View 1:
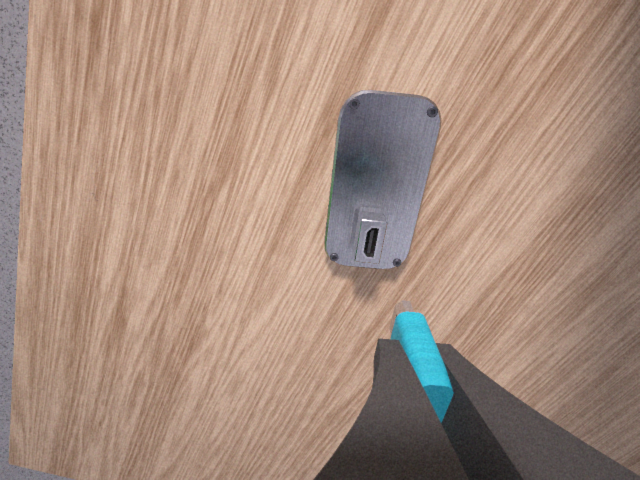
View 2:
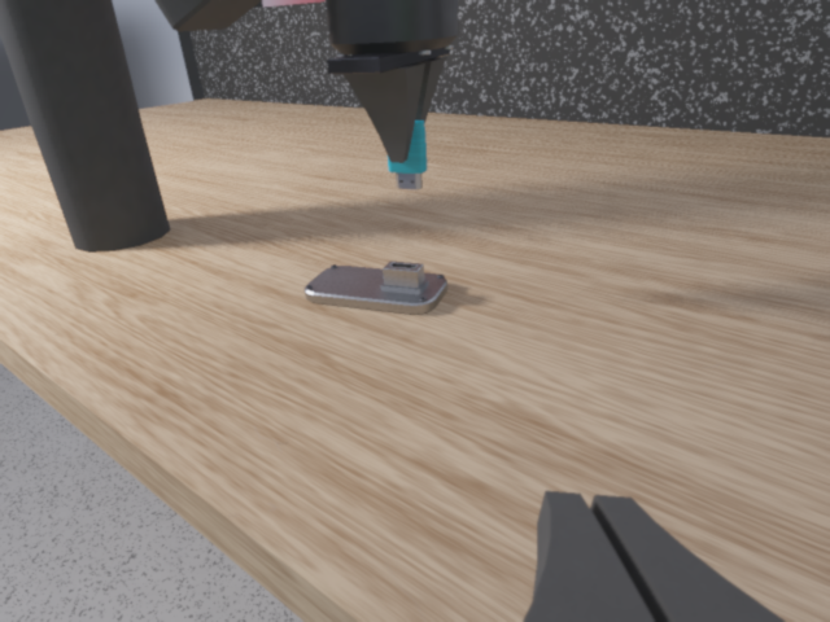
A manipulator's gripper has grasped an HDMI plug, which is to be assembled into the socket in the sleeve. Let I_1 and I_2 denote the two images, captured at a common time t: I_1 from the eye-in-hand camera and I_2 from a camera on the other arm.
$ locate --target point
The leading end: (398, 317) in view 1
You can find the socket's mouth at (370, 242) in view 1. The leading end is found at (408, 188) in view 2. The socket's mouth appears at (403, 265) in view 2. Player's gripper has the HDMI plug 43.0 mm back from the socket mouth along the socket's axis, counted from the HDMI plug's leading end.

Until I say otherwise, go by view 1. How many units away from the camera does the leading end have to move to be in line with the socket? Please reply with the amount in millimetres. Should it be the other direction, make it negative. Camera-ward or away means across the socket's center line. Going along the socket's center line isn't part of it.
-6
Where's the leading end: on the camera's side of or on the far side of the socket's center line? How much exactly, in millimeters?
Far side, 6 mm
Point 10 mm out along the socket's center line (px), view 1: (373, 253)
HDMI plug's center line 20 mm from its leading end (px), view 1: (413, 366)
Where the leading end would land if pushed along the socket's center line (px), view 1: (378, 253)
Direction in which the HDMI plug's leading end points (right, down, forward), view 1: [0.01, -0.46, 0.89]
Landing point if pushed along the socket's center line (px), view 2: (414, 263)
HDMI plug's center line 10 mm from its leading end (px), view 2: (407, 169)
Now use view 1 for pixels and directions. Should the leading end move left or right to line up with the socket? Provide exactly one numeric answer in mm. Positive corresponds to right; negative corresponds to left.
-2
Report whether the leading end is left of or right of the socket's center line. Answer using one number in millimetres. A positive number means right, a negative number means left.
+2
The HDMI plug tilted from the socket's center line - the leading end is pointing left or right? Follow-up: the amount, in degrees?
Right, 0.2°
